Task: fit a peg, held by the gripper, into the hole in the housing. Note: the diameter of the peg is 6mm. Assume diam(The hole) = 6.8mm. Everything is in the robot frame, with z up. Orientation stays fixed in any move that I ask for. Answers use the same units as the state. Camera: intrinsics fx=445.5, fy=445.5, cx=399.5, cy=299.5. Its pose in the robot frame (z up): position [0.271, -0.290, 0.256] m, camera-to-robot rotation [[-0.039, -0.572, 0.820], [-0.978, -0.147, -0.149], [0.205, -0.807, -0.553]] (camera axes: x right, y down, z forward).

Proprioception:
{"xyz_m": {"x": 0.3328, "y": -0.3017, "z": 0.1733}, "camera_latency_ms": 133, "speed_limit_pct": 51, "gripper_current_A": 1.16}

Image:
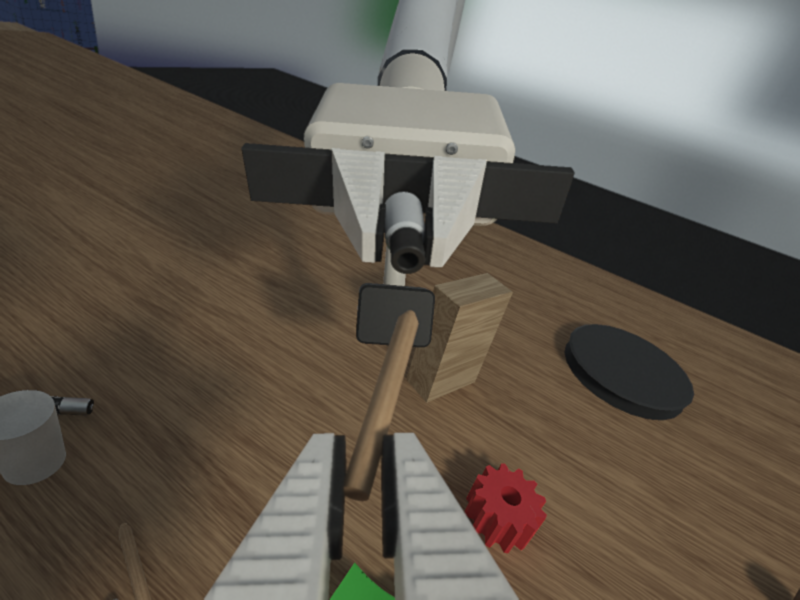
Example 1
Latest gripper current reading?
1.16 A
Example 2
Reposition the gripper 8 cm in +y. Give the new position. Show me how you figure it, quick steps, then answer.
Now at {"x": 0.3328, "y": -0.3017, "z": 0.1733}
Move by {"x": 0.0000, "y": 0.0800, "z": 0.0000}
x: 0.3328 + 0.0000 = 0.3328
y: -0.3017 + 0.0800 = -0.2217
z: 0.1733 + 0.0000 = 0.1733
Answer: {"x": 0.3328, "y": -0.2217, "z": 0.1733}
